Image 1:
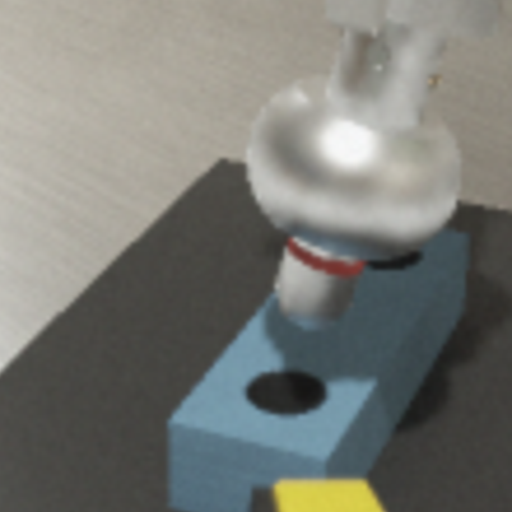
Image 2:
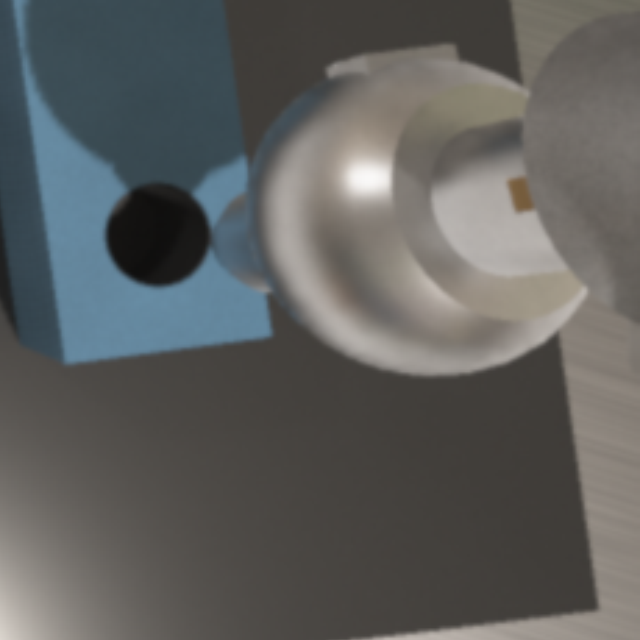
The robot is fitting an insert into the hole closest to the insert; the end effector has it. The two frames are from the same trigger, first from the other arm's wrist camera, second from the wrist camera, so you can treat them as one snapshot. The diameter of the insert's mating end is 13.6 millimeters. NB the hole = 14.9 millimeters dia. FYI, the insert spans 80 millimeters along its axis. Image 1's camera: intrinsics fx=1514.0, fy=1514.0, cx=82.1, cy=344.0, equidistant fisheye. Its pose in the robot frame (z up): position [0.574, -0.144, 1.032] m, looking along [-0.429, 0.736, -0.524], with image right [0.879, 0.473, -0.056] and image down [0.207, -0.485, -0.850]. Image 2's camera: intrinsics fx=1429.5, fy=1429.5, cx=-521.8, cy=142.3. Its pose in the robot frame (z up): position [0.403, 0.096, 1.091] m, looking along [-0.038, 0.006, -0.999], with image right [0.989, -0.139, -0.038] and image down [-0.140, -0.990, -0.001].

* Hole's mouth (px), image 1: [286, 392]
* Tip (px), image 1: [305, 315]
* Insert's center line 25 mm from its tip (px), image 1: [347, 187]
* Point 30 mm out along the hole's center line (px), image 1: [289, 246]
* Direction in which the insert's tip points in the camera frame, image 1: [-0.22, 0.85, 0.48]
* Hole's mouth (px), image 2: [158, 235]
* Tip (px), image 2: [242, 244]
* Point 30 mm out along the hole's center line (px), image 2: [263, 250]
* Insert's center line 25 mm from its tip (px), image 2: [388, 219]
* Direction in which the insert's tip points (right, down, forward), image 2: [-0.16, 0.19, 0.97]
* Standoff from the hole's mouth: 17.3 mm
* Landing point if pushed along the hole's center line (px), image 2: [183, 236]
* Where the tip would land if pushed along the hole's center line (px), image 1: [303, 398]
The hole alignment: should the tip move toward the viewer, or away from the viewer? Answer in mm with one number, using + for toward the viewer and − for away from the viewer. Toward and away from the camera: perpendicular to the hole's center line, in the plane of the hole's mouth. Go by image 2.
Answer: +3.7
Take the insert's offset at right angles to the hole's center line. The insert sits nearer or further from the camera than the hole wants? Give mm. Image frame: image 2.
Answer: Further, 3.7 mm.
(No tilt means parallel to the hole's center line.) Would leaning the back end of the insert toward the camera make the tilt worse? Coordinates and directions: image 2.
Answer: No
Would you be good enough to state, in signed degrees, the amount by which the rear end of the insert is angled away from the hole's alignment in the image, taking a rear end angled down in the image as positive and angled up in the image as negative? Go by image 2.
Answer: -12°
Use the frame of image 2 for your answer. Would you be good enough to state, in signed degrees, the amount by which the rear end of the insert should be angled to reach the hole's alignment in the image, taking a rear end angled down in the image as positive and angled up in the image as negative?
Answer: +12°
